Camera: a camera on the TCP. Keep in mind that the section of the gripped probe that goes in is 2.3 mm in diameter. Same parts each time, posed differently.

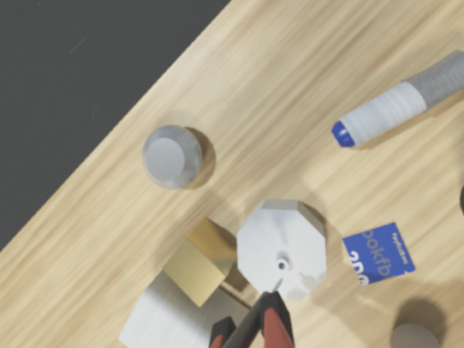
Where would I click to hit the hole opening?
[281, 266]

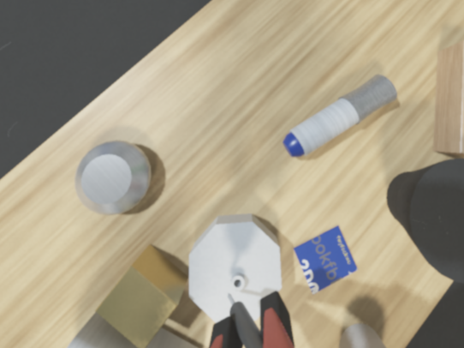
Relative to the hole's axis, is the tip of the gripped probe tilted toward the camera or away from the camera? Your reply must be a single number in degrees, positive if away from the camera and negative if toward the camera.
6
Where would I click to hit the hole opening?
[237, 283]

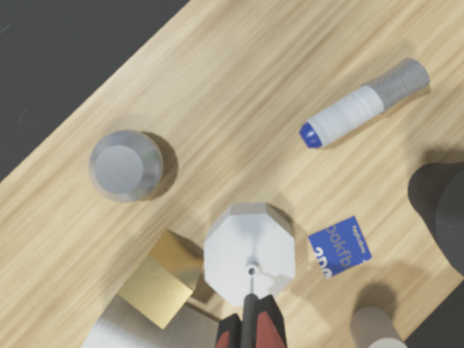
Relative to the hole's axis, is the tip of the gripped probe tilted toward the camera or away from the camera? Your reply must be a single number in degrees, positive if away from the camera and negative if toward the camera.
0
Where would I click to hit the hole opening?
[251, 271]

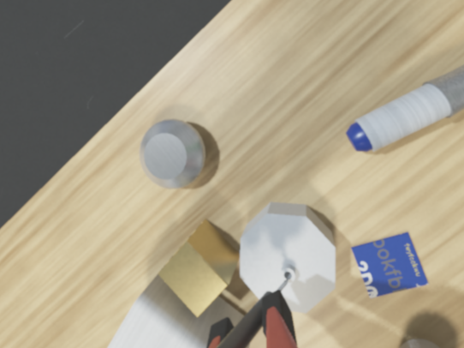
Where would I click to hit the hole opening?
[287, 275]

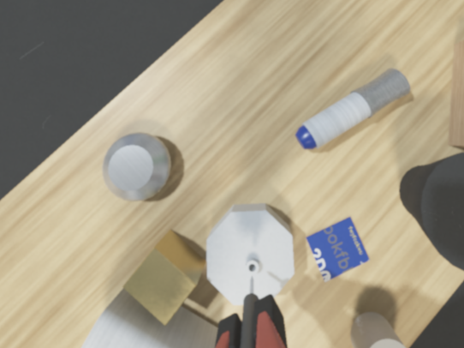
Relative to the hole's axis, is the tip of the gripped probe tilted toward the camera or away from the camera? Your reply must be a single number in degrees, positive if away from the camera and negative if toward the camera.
-7
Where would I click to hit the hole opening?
[252, 267]

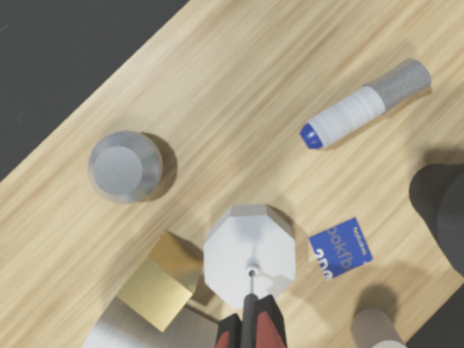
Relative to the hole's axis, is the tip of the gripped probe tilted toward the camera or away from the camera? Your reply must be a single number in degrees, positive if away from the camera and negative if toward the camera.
0
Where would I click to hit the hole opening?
[252, 273]

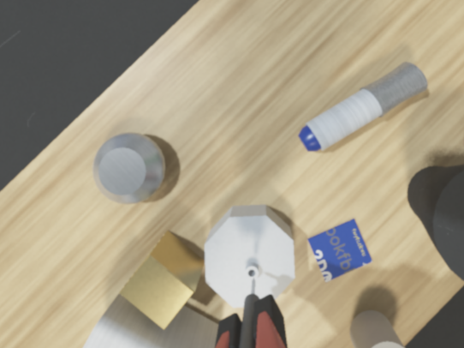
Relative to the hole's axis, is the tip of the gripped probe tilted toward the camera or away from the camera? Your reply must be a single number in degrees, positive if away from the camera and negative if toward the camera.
1
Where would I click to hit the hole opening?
[251, 273]

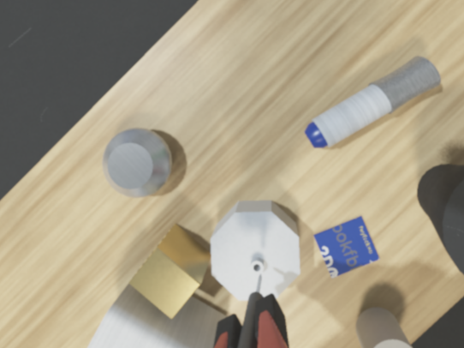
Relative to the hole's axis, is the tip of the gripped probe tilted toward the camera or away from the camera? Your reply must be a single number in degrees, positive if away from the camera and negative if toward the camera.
-2
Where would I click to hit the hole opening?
[256, 267]
